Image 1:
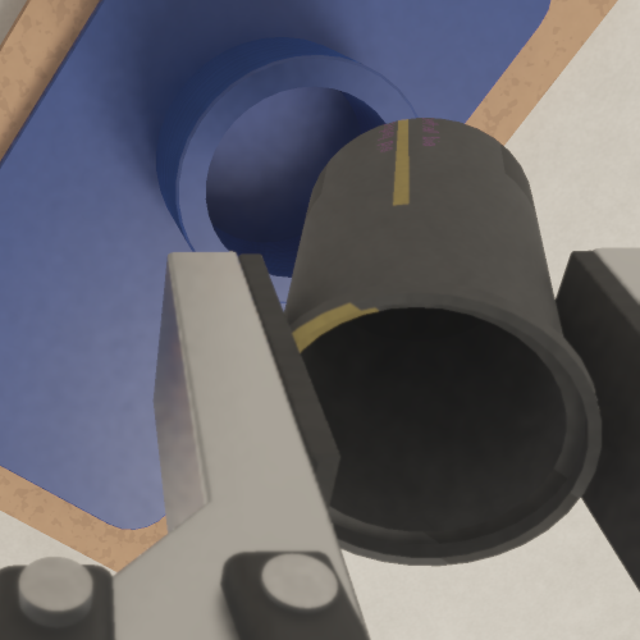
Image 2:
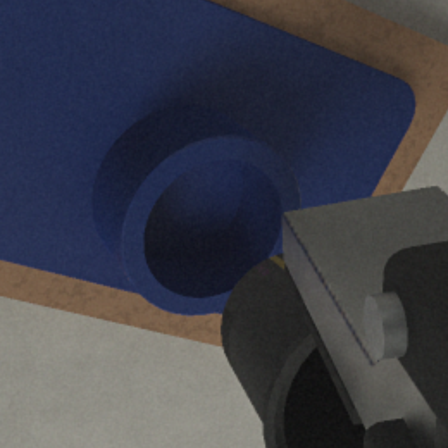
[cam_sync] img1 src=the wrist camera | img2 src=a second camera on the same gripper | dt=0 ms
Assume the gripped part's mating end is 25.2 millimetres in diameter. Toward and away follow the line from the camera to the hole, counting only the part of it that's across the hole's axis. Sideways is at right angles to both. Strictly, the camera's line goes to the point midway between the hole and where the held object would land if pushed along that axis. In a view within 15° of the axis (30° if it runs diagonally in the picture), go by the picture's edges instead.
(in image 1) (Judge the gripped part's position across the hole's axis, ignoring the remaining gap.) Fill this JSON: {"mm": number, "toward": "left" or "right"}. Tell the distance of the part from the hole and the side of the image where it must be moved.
{"mm": 6.1, "toward": "left"}
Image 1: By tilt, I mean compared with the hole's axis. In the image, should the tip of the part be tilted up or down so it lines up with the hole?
down
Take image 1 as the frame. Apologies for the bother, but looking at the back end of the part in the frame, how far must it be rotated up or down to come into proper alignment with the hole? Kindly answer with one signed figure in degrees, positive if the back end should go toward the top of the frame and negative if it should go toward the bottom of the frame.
+11°
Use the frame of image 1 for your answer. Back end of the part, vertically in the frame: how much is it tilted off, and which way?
11°, down
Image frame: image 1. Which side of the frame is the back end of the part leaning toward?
Left
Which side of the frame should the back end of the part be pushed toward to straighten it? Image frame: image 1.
Right
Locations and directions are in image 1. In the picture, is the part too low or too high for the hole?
It's too high in the picture.
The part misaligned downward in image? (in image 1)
No
